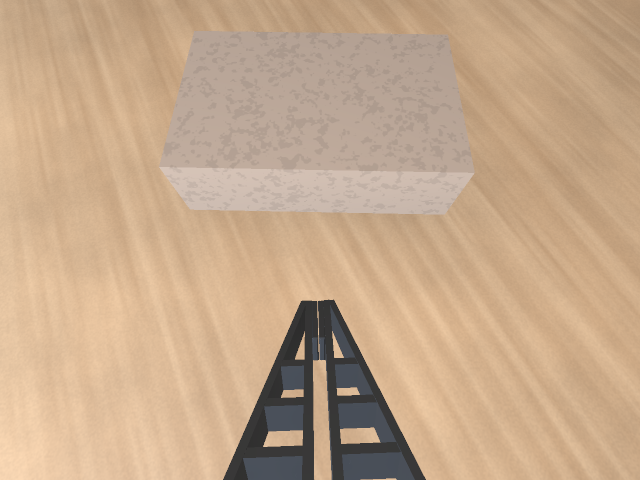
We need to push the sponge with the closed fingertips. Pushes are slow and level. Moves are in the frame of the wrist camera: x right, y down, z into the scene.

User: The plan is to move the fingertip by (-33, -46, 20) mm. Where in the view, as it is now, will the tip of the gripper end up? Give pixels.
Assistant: (223, 168)

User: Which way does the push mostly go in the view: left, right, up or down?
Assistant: up

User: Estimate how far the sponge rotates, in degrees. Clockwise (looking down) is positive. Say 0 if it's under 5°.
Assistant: 13

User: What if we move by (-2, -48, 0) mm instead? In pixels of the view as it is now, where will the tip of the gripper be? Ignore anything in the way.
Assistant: (310, 147)

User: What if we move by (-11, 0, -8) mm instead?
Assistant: (275, 317)
